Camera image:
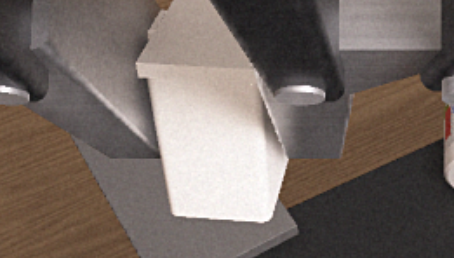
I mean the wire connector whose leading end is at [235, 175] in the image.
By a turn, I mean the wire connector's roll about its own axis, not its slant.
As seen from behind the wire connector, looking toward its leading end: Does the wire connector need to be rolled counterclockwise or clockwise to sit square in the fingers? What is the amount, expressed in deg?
counterclockwise, 6.2°

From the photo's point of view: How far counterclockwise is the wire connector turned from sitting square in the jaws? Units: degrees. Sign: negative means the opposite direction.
-6.2

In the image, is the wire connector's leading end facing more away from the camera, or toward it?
away
